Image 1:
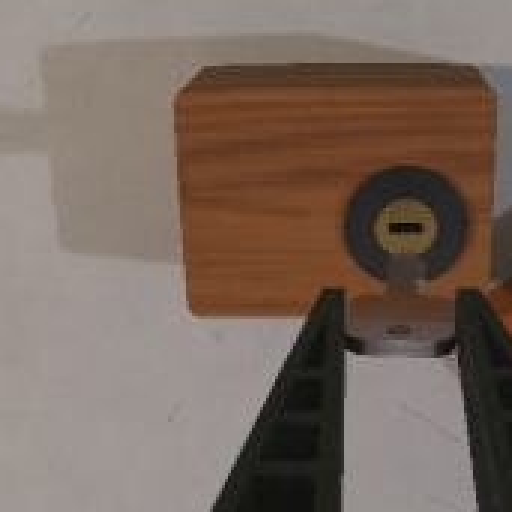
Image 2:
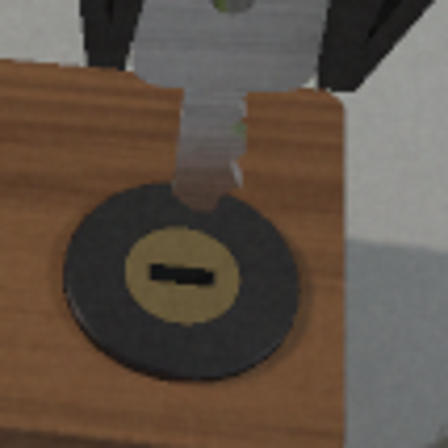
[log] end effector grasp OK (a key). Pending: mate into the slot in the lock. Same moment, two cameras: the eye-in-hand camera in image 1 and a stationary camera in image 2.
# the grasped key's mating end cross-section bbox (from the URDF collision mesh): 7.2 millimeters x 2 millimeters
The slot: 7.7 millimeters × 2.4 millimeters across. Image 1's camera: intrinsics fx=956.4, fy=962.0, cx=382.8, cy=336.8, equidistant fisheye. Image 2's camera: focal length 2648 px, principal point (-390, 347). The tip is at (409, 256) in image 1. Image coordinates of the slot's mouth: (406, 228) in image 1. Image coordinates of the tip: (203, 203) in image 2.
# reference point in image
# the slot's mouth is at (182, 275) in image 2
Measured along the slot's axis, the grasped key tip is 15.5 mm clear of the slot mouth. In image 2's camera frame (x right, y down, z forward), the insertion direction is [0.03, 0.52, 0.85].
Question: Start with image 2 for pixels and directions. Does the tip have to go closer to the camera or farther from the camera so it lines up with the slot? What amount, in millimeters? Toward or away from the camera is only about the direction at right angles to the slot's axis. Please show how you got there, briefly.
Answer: Image 2: tip at (203, 203), slot at (182, 275)
Image 1: tip at (409, 256), slot at (406, 228)
Let g be the gap along the axis, d the offset away from image 2's camera, and s the offset to the right in image 2
s ≈ 0.1 mm
In image 2 it looks 8.3 mm out along the axis: 0.56 g + 0.83 d = 8.3
In image 1 it looks 5.6 mm out along the axis: 0.33 g - 0.89 d + 0.31 s = 5.6
Solving: g = 15.6 mm, d = -0.5 mm
Final answer: Farther, 0.5 mm
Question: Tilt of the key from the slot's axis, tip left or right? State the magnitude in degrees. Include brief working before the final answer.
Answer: Tip at (203, 203)
30 mm back along its center line: (226, 36)
If it were straight, that would be at (252, 35)
The difference has a component of 24.9 px left
At about 10.08 px/mm, that's 24.9 / 10.08 = 2.5 mm
Its back end leans asin(2.5 / 30) = 5° that way, so its tip points right
Final answer: Right, 5 degrees
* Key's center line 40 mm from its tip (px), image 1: (399, 345)
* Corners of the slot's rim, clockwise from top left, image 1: (388, 222), (424, 222), (423, 233), (388, 233)
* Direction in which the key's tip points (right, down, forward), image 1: [0.07, -0.44, 0.90]
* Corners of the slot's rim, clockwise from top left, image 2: (149, 263), (215, 270), (215, 287), (148, 280)
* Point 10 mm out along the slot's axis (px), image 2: (196, 227)
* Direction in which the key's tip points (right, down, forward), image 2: [0.11, 0.52, 0.85]
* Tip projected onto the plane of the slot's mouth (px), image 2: (181, 279)
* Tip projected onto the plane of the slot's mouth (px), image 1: (406, 230)
